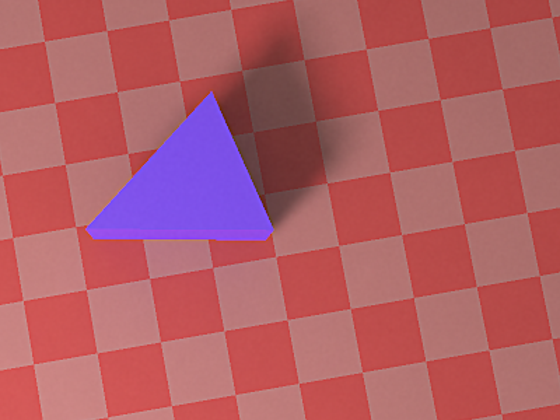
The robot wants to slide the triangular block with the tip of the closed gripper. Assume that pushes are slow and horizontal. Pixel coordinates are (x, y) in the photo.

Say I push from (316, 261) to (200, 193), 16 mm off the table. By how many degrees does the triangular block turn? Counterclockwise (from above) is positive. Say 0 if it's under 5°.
0
